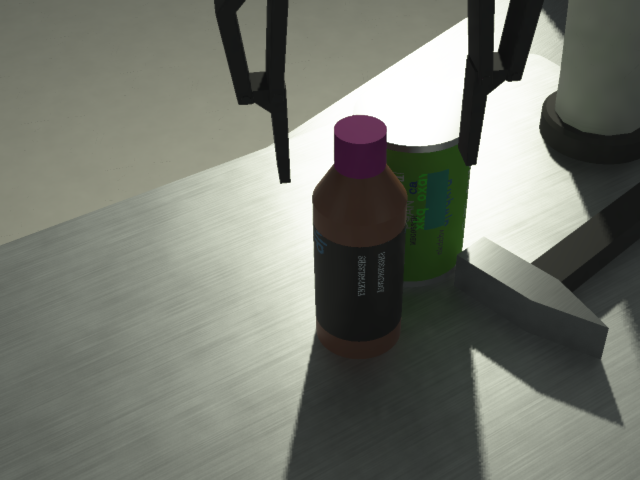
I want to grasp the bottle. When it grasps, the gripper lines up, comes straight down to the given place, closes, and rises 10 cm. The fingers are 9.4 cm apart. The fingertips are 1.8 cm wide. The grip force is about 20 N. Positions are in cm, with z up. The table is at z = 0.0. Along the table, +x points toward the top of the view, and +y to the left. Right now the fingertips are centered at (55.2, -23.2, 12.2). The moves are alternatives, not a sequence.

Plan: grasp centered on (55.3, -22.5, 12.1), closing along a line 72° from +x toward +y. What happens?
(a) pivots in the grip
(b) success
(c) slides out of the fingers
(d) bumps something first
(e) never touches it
b

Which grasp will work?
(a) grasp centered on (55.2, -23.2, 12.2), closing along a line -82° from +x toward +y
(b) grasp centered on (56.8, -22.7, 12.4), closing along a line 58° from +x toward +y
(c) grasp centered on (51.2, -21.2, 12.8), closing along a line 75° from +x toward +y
(a)

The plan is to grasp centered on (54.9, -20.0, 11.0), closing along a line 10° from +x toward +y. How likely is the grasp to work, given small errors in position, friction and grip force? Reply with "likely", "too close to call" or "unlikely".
unlikely
